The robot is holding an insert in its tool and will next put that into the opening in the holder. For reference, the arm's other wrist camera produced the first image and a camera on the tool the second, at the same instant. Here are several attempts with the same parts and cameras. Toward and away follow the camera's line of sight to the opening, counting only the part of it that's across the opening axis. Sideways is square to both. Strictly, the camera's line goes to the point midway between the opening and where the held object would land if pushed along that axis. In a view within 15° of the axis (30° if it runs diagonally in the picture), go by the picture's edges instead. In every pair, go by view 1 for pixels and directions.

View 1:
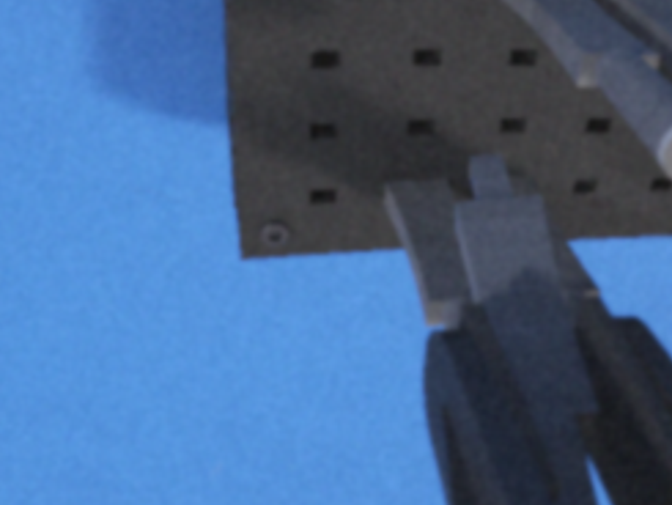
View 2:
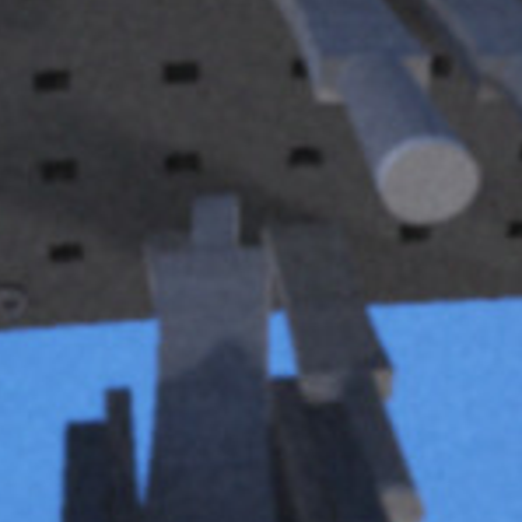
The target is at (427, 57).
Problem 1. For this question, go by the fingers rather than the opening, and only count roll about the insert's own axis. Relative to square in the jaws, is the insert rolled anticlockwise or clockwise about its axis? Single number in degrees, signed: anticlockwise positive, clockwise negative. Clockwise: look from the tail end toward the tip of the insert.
9
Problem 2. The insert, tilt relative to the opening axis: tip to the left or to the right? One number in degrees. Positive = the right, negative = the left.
10
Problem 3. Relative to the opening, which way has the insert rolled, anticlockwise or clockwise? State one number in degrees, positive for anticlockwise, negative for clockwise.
8
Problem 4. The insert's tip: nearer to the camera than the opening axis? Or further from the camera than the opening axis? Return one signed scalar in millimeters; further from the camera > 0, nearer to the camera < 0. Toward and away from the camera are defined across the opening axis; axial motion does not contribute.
3.0
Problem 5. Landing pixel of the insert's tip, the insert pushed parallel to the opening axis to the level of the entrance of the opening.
(435, 74)
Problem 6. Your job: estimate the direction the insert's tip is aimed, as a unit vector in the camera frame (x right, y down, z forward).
[-0.03, -0.76, 0.64]

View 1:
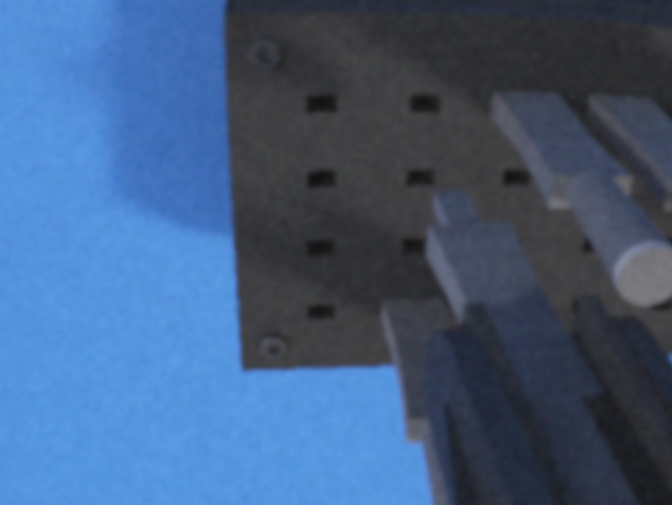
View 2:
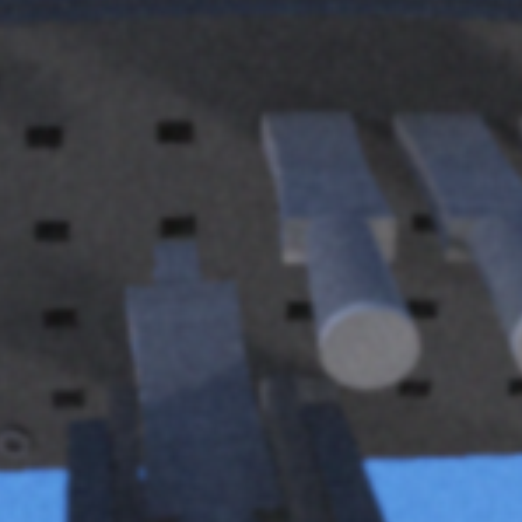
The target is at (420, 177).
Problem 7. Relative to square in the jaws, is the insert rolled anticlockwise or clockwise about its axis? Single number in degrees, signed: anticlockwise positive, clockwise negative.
0
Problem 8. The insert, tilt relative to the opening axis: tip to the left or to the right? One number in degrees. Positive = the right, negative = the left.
-2
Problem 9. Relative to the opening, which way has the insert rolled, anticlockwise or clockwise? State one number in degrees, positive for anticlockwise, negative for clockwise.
0
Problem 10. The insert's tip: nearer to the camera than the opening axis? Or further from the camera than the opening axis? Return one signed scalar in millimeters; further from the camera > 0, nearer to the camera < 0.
-5.3
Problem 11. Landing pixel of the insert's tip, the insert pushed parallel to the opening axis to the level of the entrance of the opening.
(423, 140)
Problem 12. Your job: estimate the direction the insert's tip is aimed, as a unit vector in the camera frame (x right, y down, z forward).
[-0.15, -0.63, 0.76]

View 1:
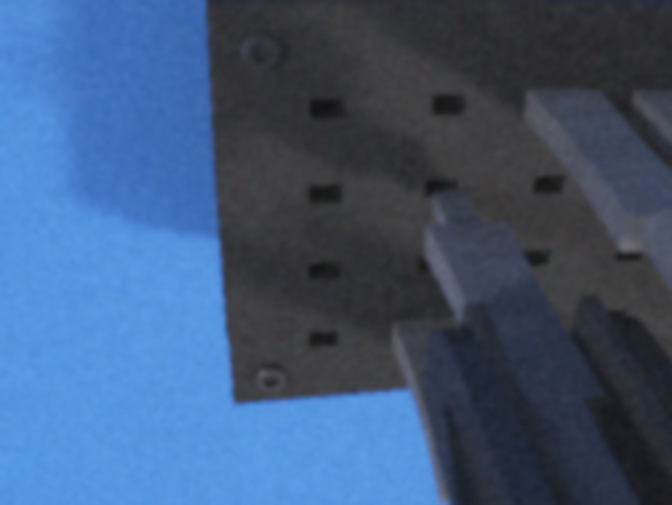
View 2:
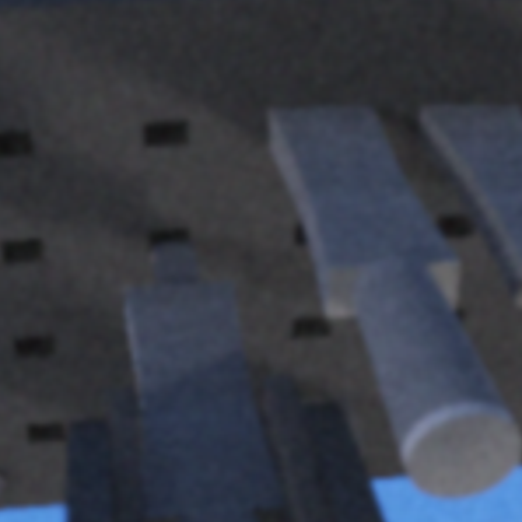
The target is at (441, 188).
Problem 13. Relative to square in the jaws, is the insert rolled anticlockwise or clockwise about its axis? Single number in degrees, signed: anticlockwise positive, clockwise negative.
0
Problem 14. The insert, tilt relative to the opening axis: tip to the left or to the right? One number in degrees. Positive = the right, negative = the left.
0
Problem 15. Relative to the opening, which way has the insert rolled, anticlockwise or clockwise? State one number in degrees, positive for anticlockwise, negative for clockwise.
0
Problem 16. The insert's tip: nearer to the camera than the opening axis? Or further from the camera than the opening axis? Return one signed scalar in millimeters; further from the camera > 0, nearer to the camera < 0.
0.1
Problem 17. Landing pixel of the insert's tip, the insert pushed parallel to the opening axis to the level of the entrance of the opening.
(442, 188)
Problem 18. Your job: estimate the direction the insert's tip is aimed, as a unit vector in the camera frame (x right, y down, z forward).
[-0.15, -0.63, 0.76]

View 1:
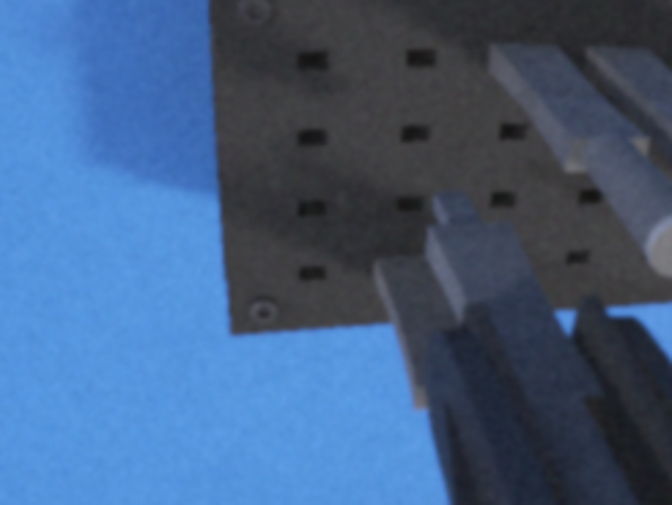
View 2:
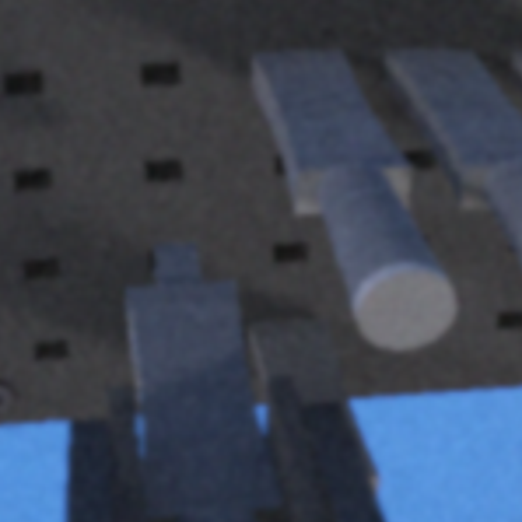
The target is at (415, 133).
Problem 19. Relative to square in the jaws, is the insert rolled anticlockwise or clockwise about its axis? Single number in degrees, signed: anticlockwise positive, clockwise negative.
0
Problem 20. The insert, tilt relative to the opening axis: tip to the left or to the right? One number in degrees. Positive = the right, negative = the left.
0
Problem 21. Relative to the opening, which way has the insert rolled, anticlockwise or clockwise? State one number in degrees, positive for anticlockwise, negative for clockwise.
0
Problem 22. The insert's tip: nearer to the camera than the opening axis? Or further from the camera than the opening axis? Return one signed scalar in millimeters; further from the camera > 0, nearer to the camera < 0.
0.0
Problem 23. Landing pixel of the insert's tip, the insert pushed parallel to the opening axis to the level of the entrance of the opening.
(415, 133)
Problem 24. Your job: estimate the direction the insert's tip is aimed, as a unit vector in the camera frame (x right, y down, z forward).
[-0.15, -0.63, 0.76]

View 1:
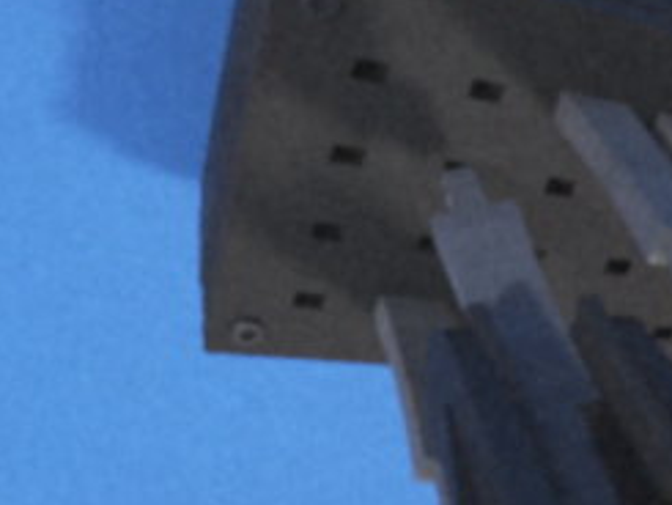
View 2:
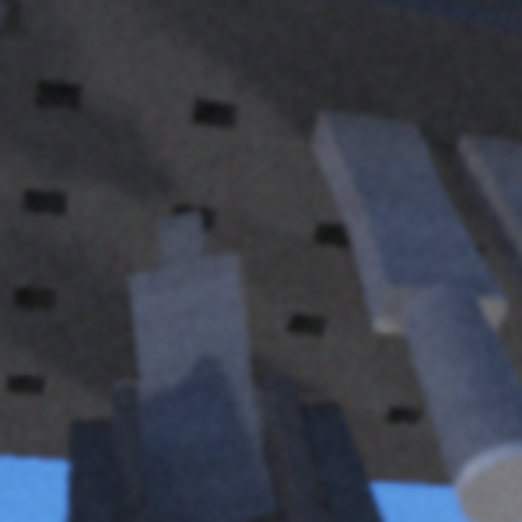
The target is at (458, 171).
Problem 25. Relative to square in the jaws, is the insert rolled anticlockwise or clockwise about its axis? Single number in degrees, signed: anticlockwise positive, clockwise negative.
12
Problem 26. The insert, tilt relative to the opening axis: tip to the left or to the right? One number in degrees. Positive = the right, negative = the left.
2
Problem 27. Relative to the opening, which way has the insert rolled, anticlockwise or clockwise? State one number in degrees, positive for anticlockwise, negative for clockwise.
23
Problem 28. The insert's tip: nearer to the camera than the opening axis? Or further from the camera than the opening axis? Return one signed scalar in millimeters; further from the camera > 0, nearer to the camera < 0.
-2.0
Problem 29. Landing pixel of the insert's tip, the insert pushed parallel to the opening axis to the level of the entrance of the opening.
(449, 160)
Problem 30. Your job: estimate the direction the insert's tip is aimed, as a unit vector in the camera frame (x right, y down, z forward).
[-0.12, -0.71, 0.69]
